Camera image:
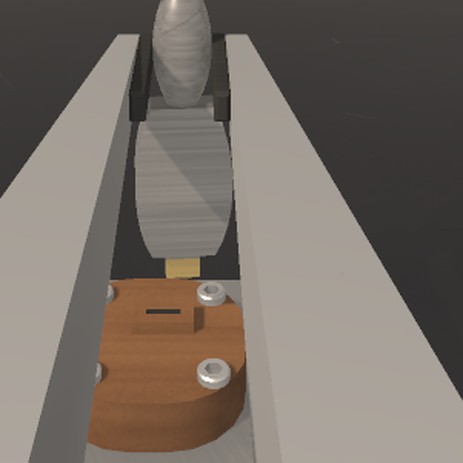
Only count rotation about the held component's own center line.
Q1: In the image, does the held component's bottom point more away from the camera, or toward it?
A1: away
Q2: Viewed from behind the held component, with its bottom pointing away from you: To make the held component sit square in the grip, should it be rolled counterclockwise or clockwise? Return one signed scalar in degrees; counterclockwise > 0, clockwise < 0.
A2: -5
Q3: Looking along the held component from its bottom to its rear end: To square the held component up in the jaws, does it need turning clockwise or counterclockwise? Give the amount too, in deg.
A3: 5° counterclockwise
